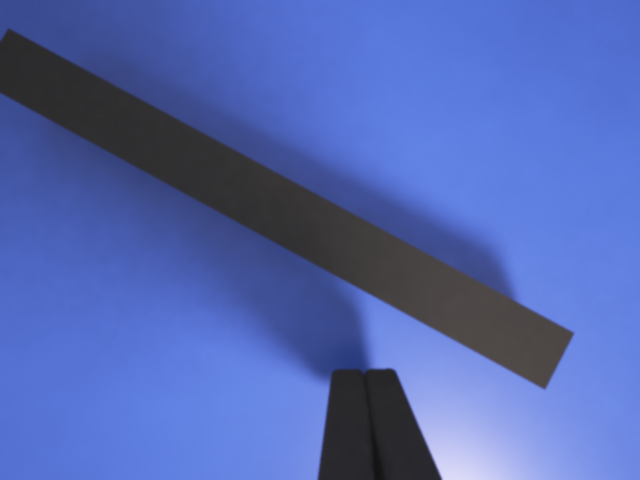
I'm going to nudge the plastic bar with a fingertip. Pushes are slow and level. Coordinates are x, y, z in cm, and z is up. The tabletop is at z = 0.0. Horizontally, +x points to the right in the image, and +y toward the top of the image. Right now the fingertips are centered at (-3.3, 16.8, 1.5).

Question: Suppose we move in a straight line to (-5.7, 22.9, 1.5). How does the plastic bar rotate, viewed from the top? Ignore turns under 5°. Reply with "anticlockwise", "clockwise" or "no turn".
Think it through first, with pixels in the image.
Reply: The push goes from (363, 396) to (285, 190).
In the image, it goes mostly up.
The center of mass is at (275, 209).
The push's line passes right of the center of mass.
Pushing up, right of the center of mass, turns it counterclockwise.
Answer: anticlockwise
